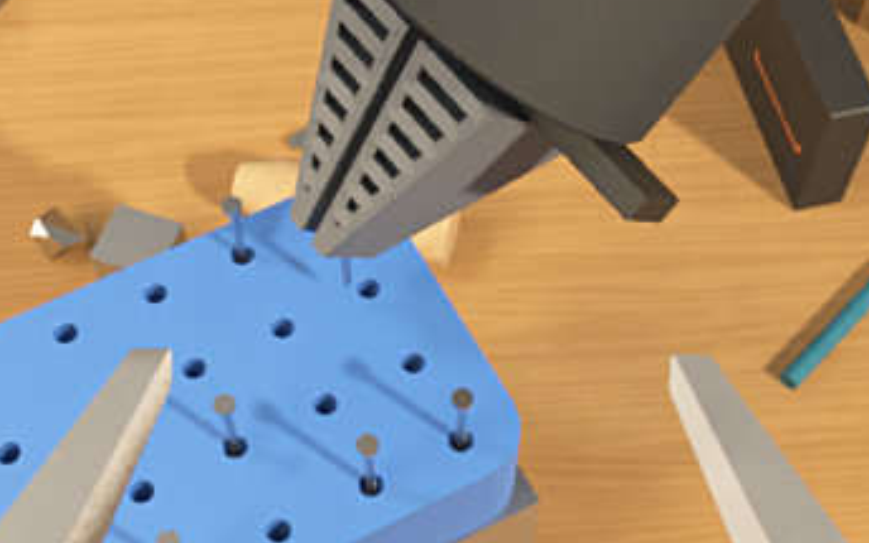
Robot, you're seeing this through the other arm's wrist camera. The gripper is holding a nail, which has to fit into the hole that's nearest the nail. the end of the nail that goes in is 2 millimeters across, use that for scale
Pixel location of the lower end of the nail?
[347, 288]

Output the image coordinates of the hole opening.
[368, 287]

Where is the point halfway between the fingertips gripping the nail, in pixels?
[331, 238]

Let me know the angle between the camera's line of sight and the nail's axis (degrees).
33 degrees

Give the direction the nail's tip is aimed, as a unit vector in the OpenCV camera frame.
[-0.03, 0.52, 0.85]

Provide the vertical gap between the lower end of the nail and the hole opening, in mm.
5.2 mm

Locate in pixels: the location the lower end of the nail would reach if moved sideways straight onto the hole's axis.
[367, 275]

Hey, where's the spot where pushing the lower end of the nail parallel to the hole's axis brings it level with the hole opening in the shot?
[348, 300]

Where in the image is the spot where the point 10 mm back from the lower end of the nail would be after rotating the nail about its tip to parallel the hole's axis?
[344, 263]

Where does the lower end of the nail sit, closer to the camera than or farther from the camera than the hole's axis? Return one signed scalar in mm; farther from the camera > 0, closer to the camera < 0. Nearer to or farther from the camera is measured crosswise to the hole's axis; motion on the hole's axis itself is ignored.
-2.8
